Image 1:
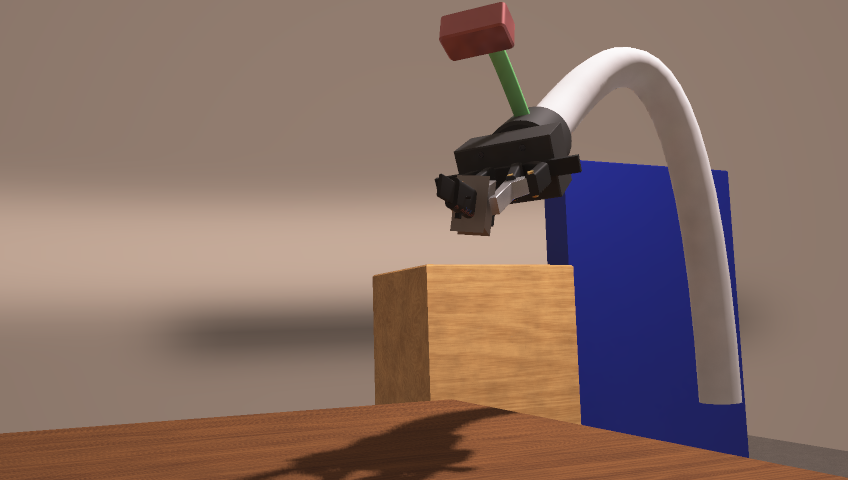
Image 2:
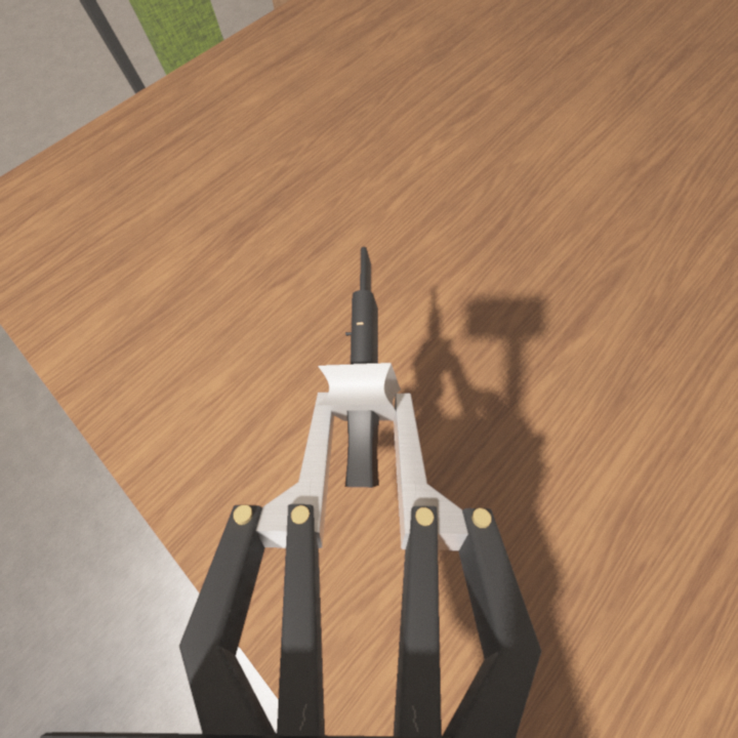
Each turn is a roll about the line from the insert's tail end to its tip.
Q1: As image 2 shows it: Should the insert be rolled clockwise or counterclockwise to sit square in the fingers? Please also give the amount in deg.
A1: 10° clockwise
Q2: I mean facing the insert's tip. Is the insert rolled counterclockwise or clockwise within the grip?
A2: clockwise
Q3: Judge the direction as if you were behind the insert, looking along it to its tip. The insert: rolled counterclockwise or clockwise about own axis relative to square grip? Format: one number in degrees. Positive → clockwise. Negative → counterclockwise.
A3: -10
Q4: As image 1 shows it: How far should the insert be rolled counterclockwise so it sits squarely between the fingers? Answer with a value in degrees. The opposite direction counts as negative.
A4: 10
